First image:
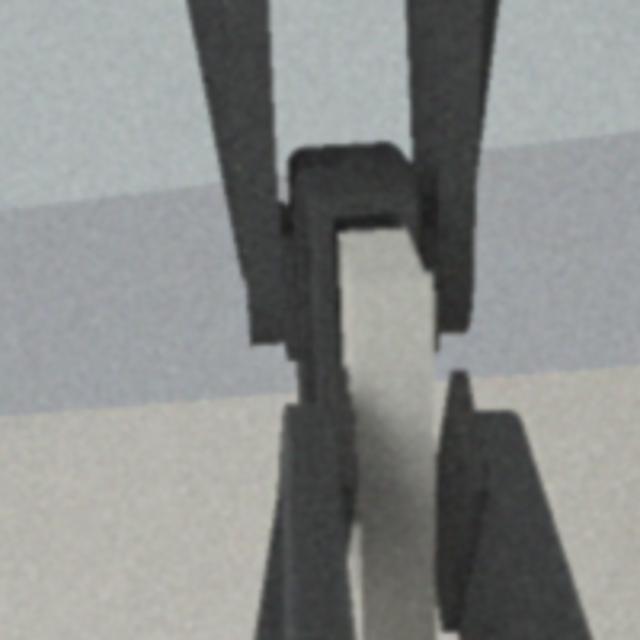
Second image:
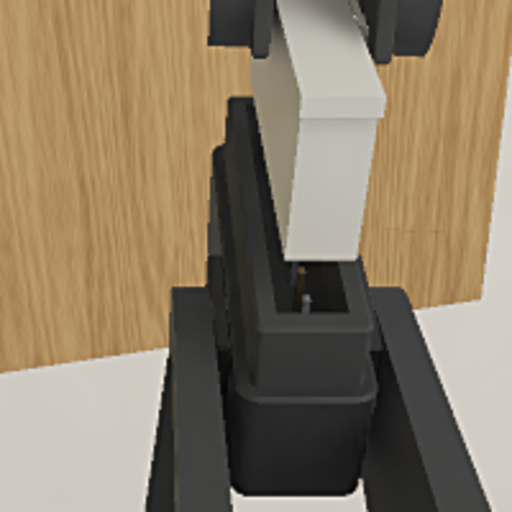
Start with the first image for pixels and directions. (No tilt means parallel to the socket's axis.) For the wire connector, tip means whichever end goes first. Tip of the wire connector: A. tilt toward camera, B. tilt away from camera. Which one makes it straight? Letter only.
B
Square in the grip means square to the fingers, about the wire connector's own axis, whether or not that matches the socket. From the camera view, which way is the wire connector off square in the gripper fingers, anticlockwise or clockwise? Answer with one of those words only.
anticlockwise
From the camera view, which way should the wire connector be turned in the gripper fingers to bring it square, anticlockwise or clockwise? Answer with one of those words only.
clockwise
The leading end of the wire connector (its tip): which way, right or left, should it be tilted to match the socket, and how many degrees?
Left, 2°
